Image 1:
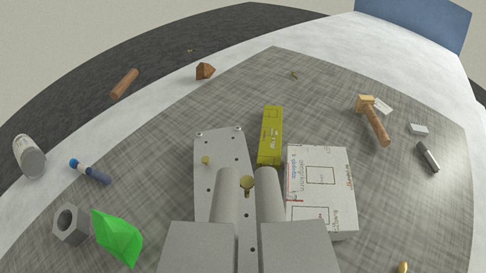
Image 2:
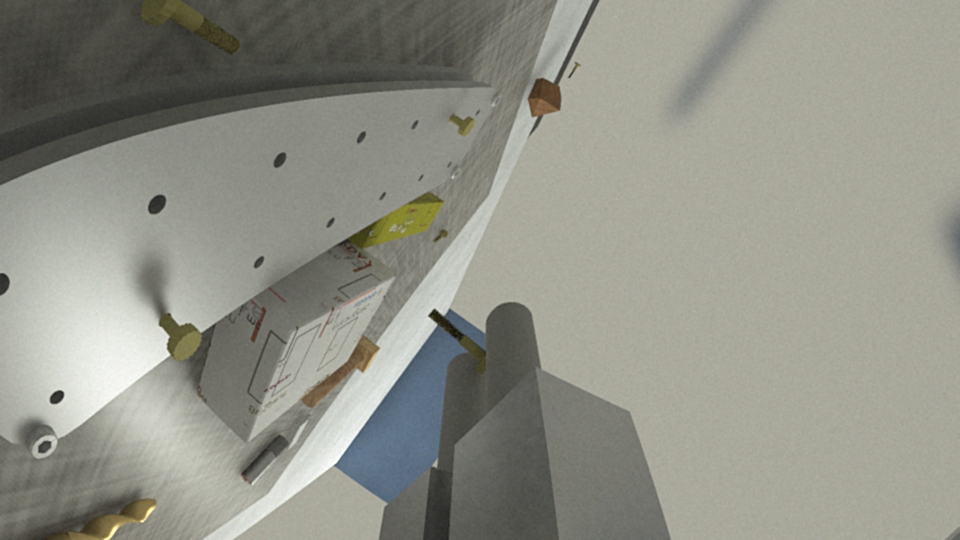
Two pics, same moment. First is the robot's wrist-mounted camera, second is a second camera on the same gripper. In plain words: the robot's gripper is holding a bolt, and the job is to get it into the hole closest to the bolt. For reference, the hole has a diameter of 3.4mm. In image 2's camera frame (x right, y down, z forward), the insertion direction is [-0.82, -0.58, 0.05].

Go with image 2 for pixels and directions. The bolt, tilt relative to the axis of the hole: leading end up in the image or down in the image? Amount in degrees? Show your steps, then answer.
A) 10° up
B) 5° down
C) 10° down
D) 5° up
Leading end at (431, 312)
10 mm back along its center line: (461, 338)
If it were straight, that would be at (463, 335)
The difference has a component of 3.6 px down in the image
At about 4.01 px/mm, that's 3.6 / 4.01 = 0.9 mm
Its rear end leans asin(0.9 / 10) = 5° that way, so its leading end points up in the image
So: D

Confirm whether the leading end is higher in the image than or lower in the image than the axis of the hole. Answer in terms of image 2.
Lower
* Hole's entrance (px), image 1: (246, 215)
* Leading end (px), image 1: (246, 196)
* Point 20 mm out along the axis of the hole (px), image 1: (244, 204)
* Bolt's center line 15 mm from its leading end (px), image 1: (247, 185)
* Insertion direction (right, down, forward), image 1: [0.07, 0.69, 0.72]
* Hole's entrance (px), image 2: (330, 222)
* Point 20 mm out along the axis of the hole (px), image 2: (387, 265)
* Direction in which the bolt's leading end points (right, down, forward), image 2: [-0.76, -0.64, 0.10]
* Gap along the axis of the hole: 36.3 mm
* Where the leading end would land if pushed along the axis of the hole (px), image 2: (323, 231)
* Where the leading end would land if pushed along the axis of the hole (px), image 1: (249, 218)
